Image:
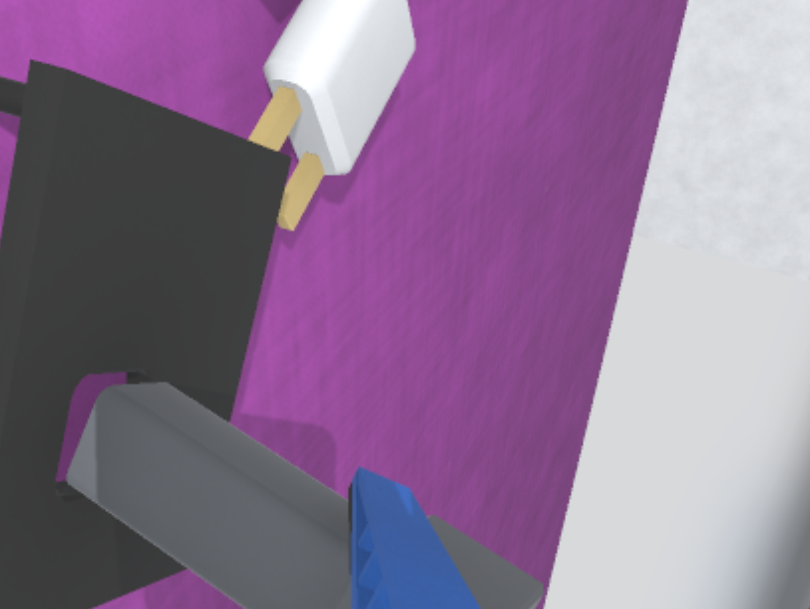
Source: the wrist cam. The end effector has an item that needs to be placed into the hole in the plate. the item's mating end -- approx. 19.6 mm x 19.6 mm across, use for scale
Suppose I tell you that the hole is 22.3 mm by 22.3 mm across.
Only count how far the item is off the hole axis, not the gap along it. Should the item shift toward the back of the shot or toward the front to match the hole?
Toward the back
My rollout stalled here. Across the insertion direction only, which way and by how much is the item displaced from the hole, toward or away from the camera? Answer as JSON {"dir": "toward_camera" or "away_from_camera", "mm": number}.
{"dir": "toward_camera", "mm": 2.7}
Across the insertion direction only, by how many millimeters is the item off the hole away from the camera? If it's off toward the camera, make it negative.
-2.7 mm
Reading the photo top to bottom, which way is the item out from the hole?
Toward the top
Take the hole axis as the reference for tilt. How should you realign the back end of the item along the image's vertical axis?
Tilt it up
